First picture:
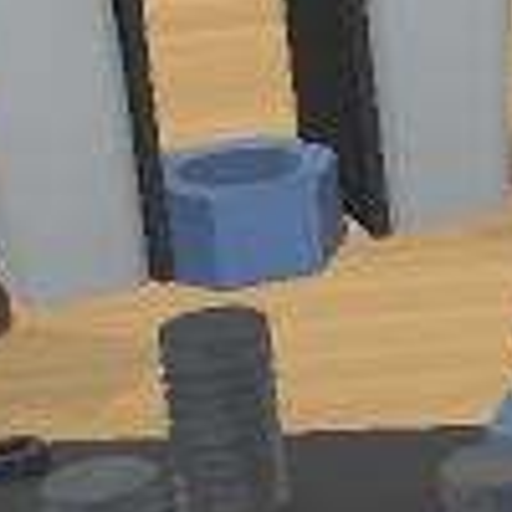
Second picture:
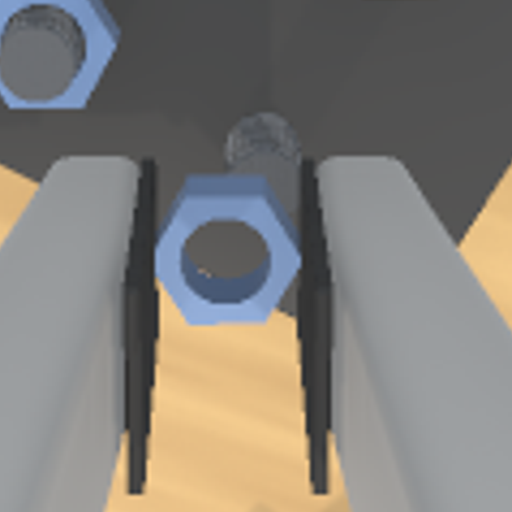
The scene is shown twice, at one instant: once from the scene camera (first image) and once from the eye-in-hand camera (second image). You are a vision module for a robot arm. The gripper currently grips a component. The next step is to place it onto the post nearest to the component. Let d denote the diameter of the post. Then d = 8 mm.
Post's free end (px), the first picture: [212, 323]
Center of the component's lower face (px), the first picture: [247, 259]
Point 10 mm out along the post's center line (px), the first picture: [197, 186]
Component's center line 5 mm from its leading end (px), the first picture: [241, 191]
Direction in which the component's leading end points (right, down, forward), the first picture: [0.05, 0.98, 0.19]
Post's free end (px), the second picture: [265, 188]
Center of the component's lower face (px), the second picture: [227, 237]
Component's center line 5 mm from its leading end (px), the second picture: [225, 255]
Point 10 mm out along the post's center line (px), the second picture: [267, 221]
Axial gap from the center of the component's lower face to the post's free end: 2.7 mm
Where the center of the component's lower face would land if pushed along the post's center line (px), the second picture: [227, 228]
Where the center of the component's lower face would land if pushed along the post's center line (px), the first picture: [251, 295]

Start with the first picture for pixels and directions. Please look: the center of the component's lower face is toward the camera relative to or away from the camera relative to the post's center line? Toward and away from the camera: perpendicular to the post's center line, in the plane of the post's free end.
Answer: Away

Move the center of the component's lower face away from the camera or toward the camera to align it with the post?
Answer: Toward

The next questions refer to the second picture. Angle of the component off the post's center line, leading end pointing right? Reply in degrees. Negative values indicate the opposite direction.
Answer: 1

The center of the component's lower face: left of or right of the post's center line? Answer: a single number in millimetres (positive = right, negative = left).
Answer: -4.0

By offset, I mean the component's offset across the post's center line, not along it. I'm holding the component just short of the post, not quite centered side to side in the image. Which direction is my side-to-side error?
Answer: Leftward.
